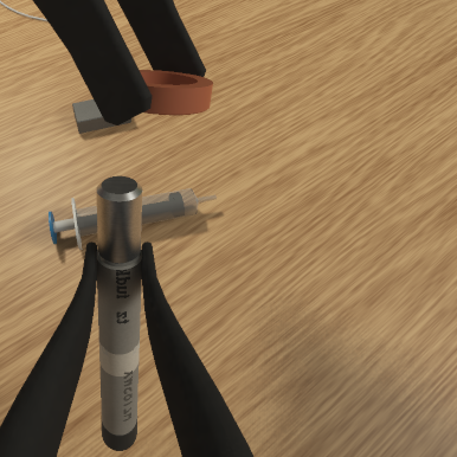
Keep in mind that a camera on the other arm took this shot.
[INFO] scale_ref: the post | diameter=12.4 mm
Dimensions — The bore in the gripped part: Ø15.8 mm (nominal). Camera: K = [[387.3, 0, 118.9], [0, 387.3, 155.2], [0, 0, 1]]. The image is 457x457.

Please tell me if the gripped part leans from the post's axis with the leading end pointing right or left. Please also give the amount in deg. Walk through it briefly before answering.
Leading end at (159, 102)
10 mm back along its center line: (163, 57)
If it were straight, that would be at (161, 57)
The difference has a component of 2.4 px right
At about 4.67 px/mm, that's 2.4 / 4.67 = 0.5 mm
Its rear end leans asin(0.5 / 10) = 3° that way, so its leading end points left
So: 3° left
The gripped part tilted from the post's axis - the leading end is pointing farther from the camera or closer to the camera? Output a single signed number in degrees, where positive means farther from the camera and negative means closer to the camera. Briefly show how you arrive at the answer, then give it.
If it were straight, the gripped part would be seen about 72° from end-on
It's seen about 77° from end-on
Its rear end leans 77 - 72 = 5° farther from the camera, so its leading end points closer to the camera
So: -5
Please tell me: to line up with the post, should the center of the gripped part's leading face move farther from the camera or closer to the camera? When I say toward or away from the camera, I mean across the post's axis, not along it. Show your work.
Leading end at (159, 102), post at (119, 184)
Gap along the axis ≈ 24.7 mm
Pushed straight on, it lands at (154, 196)
Its miss has a component of 10.6 px closer to the camera
Scale that way ≈ 1.98 px/mm
Offset = 10.6 / 1.98 = 5.4 mm
So: Farther
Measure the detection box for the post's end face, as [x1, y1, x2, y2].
[101, 176, 137, 194]
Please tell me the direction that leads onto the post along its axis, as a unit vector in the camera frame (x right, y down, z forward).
[0.00, 0.90, 0.44]
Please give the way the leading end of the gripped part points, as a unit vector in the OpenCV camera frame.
[-0.06, 0.93, 0.36]
